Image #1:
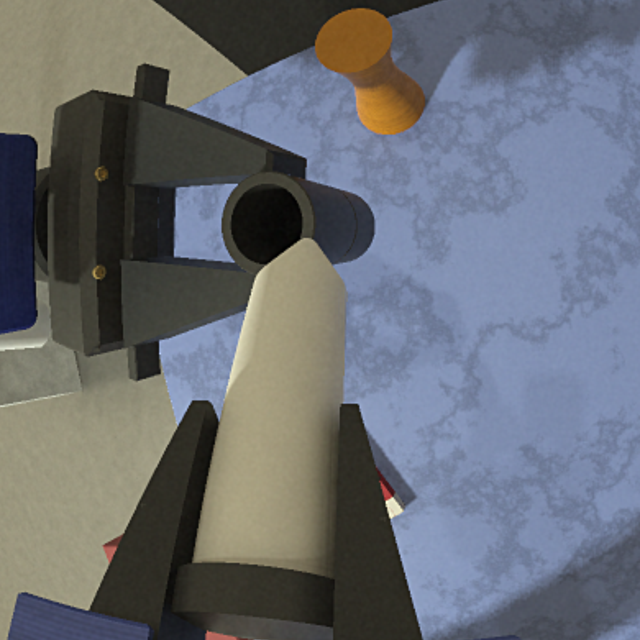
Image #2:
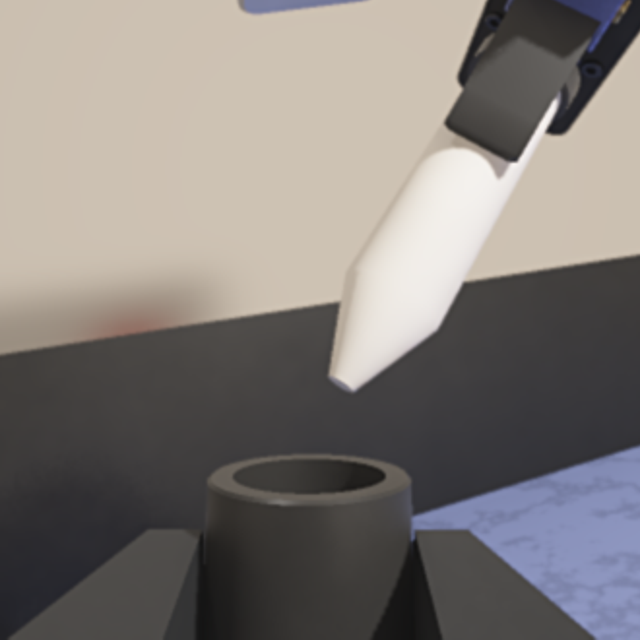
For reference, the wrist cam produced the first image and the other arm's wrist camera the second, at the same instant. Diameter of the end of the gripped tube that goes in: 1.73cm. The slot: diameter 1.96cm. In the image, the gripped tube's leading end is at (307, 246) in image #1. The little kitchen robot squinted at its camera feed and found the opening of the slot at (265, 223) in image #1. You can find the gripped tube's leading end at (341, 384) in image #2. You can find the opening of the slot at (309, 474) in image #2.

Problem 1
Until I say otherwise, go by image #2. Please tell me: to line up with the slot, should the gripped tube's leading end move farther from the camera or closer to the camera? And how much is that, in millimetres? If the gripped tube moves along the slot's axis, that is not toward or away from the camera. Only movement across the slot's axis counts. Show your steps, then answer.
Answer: Image #2: tip at (341, 384), slot at (309, 474)
Image #1: tip at (307, 246), slot at (265, 223)
Let g be the gap along the axis, d the offset away from image #2's camera, and s the offset to the right in image #2
s ≈ 4.4 mm
In image #2 it looks 12.5 mm out along the axis: 0.98 g + 0.21 d - 0.01 s = 12.5
In image #1 it looks -8.9 mm out along the axis: 0.46 g - 0.89 d = -8.9
Solving: g = 9.6 mm, d = 15.0 mm
=> 15.0 mm closer
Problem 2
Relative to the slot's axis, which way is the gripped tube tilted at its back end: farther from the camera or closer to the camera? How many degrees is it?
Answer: 18 deg farther
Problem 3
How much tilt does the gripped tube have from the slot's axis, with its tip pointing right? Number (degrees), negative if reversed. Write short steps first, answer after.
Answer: Tip at (341, 384)
30 mm back along its center line: (430, 232)
If it were straight, that would be at (340, 191)
The difference has a component of 93.9 px right
At about 5.94 px/mm, that's 93.9 / 5.94 = 15.8 mm
Its back end leans asin(15.8 / 30) = 32° that way, so its tip points left
=> -32
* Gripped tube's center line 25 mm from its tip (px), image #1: (294, 331)
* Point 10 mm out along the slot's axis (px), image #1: (244, 223)
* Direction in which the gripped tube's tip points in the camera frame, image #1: [0.00, -0.70, 0.71]
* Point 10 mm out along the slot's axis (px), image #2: (310, 392)
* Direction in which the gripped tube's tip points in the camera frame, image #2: [-0.53, 0.73, -0.44]
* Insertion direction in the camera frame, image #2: [0.00, 0.97, -0.22]
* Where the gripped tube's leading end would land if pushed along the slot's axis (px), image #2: (341, 451)
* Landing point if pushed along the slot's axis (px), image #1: (323, 245)
